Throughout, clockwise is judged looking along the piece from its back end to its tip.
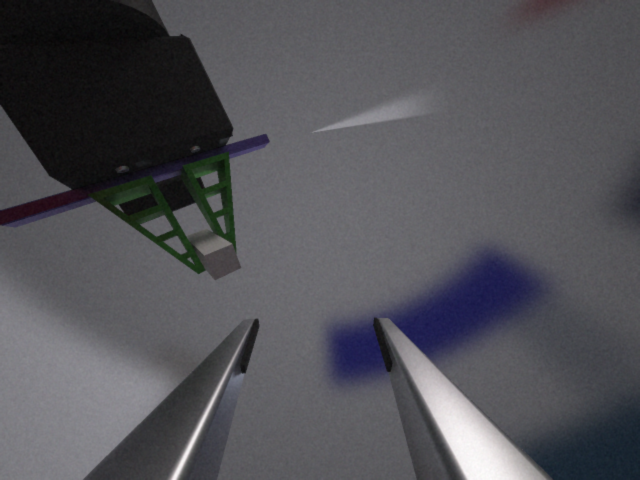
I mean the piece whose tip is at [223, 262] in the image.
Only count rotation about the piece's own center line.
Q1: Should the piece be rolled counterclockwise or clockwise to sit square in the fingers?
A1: Clockwise
